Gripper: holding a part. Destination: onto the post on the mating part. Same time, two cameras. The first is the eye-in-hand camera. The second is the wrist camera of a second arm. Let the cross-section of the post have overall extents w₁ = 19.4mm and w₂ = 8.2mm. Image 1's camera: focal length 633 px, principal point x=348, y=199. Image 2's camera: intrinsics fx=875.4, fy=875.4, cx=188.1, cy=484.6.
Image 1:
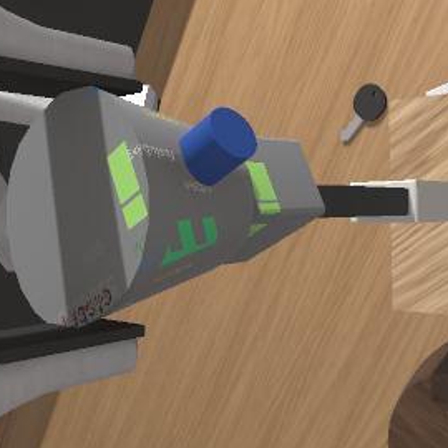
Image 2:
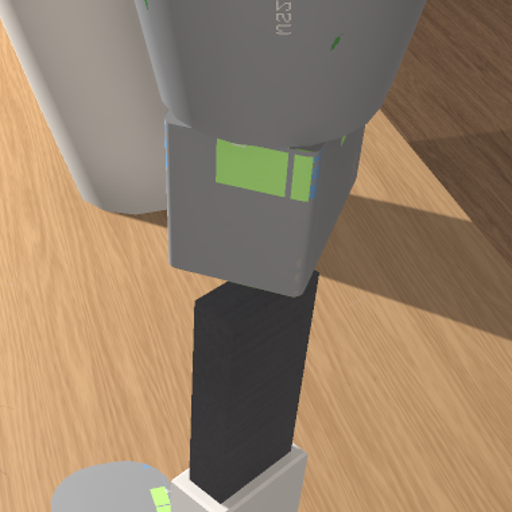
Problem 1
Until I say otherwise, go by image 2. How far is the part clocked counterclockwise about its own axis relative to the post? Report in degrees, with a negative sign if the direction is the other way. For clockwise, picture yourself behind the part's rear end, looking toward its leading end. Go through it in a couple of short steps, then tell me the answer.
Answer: Across its leading end, its midline runs from x=204, y=204 to x=331, y=233
Matched to the post, that would run from x=219, y=190 to x=317, y=248
So it's rolled about 25° counterclockwise
Answer: 25
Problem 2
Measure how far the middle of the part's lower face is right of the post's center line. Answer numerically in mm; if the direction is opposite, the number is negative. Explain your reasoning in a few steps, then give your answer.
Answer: Leading end at x=266, y=218, post at x=258, y=286
Gap along the axis ≈ 11.8 mm
Pushed straight on, it lands at x=260, y=286
Its miss has a component of 2.0 px right
Scale that way ≈ 6.51 px/mm
Offset = 2.0 / 6.51 = 0.3 mm
Answer: 0.3
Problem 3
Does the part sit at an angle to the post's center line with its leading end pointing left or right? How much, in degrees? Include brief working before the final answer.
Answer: Leading end at x=266, y=218
20 mm back along its center line: x=277, y=83
If it were straight, that would be at x=280, y=79
The difference has a component of 3.0 px left
At about 7.97 px/mm, that's 3.0 / 7.97 = 0.4 mm
Its rear end leans asin(0.4 / 20) = 1° that way, so its leading end points right
Answer: right, 1 degree
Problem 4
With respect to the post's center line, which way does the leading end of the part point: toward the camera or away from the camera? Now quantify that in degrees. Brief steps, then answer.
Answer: Leading end at x=266, y=218
20 mm back along its center line: x=277, y=83
If it were straight, that would be at x=280, y=79
The difference has a component of 4.5 px toward the camera
At about 3.64 px/mm, that's 4.5 / 3.64 = 1.2 mm
Its rear end leans asin(1.2 / 20) = 3° that way, so its leading end points away from the camera
Answer: away, 3 degrees
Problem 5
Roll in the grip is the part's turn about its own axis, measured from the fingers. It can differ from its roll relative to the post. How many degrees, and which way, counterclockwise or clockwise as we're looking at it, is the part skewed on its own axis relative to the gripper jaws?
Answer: 25 degrees counterclockwise
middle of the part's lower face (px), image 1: x=270, y=202
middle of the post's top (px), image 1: x=300, y=202
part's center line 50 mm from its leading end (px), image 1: x=75, y=210
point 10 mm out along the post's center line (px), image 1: x=274, y=202
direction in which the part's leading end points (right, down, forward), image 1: [0.60, -0.02, 0.80]
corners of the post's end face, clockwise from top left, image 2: x=194, y=300, x=280, y=249, x=319, y=272, x=233, y=326
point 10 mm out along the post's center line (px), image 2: x=263, y=229
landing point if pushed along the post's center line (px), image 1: x=300, y=203
